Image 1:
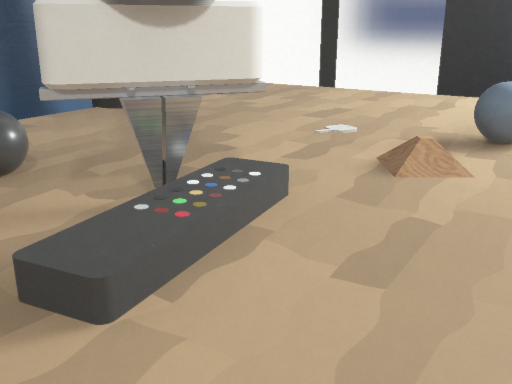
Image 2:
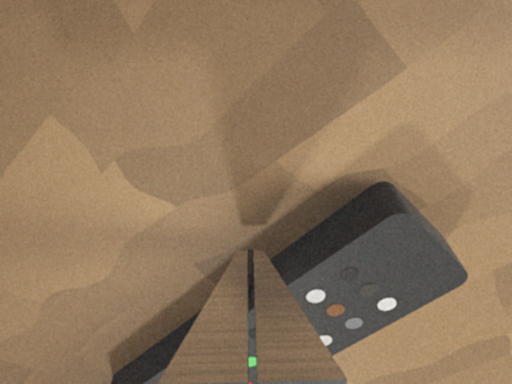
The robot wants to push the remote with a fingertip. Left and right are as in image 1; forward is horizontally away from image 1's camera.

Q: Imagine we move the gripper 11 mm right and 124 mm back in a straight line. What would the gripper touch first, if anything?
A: The remote
